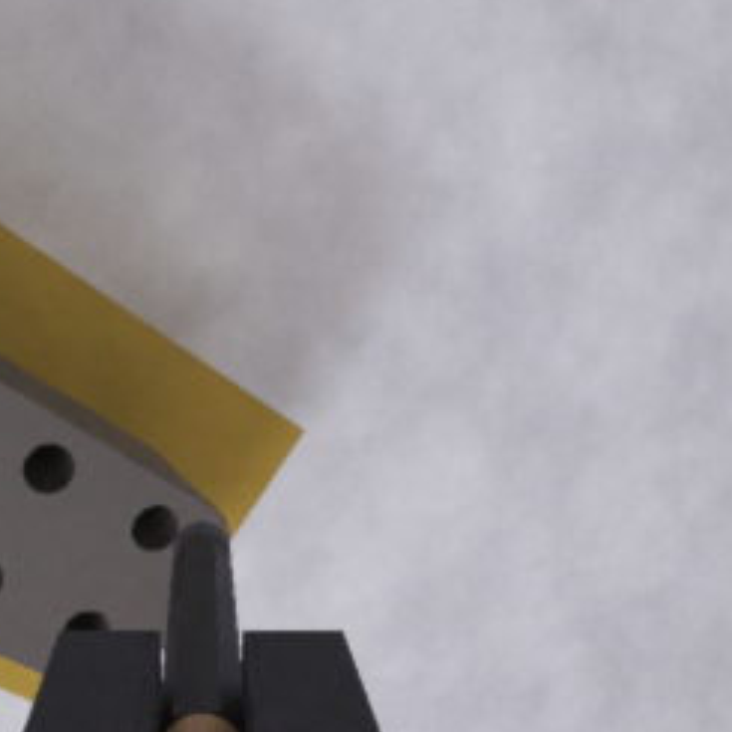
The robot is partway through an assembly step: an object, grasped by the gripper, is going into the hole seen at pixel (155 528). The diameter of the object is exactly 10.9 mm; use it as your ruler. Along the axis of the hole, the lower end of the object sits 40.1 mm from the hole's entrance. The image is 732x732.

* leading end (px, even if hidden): [201, 547]
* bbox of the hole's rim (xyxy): [131, 505, 179, 551]
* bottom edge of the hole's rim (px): [156, 551]
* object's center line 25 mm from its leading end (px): [201, 591]
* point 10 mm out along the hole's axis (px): [168, 544]
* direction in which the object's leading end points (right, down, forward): [0.00, -0.25, 0.97]
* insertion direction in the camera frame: [-0.34, -0.33, 0.88]
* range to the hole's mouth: 23.1 cm
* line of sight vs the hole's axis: 28°
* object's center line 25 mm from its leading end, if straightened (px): [251, 602]
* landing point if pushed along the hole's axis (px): [142, 481]
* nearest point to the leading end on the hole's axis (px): [216, 601]
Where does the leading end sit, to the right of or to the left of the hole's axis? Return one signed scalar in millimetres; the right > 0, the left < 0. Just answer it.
-3.0
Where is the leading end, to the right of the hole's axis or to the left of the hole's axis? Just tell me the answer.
left
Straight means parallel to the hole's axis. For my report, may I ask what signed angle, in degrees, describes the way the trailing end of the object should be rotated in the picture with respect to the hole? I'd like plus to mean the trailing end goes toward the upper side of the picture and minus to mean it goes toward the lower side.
-6°
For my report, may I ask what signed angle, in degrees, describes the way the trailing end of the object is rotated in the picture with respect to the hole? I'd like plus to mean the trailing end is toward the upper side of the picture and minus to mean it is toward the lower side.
+6°
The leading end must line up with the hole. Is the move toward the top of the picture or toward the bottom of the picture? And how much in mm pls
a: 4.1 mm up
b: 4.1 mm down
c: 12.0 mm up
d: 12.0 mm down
d
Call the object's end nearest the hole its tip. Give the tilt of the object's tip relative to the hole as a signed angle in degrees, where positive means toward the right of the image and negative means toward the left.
+20°
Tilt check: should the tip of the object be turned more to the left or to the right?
left
